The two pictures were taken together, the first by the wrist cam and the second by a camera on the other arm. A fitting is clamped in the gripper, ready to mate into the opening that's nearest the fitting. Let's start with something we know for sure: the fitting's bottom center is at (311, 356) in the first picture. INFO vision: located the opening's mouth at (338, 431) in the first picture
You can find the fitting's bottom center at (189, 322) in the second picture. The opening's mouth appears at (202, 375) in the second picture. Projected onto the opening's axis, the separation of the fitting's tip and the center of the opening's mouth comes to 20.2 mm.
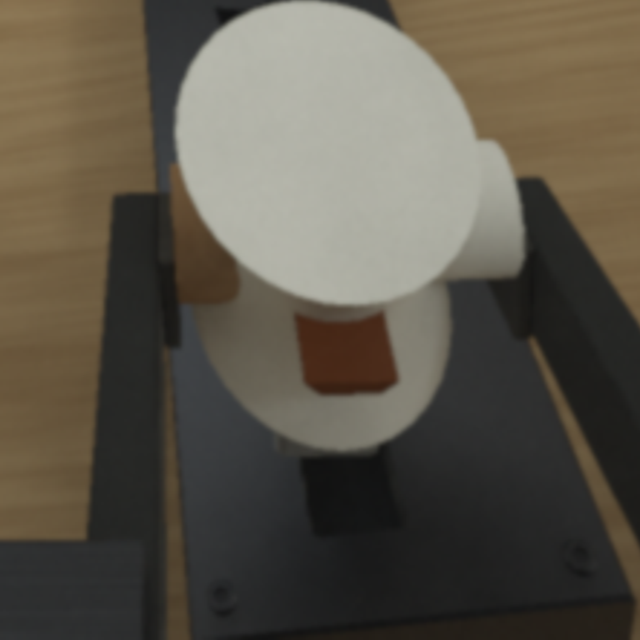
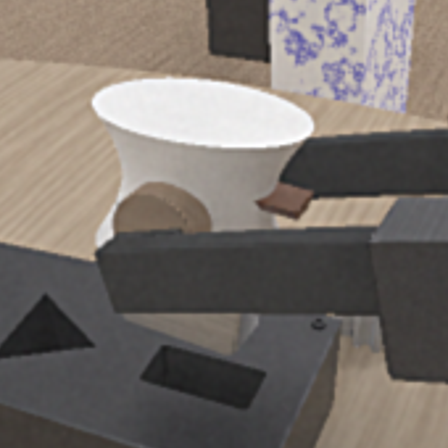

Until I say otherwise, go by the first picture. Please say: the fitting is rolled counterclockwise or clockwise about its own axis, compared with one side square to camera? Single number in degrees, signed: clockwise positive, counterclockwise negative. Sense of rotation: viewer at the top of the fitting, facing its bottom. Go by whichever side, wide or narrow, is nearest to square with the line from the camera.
-11
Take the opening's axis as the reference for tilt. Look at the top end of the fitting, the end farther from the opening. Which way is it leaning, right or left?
Right
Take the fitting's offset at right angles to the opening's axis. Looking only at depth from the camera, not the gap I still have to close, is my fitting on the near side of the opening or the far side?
It's on the far side.
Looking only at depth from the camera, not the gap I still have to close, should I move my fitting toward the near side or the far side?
Toward the near side.
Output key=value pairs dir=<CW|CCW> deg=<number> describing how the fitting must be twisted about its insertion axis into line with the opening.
dir=CCW deg=3
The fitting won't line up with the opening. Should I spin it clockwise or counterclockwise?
Spin it 3° counterclockwise.
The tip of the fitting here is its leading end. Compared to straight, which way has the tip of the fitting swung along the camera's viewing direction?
Away from the camera
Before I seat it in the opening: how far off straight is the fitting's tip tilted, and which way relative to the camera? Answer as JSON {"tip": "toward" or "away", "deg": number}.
{"tip": "away", "deg": 4}
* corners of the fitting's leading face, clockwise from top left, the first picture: (256, 273), (340, 270), (375, 453), (278, 455)
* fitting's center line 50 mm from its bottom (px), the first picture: (320, 156)
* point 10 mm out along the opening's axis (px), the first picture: (333, 398)
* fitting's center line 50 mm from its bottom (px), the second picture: (199, 132)
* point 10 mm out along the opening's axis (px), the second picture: (200, 348)
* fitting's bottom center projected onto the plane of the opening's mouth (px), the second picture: (194, 379)
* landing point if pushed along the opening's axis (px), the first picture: (323, 424)
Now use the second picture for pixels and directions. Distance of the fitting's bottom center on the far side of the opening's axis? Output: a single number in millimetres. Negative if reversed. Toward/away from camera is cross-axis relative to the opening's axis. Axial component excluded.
-1
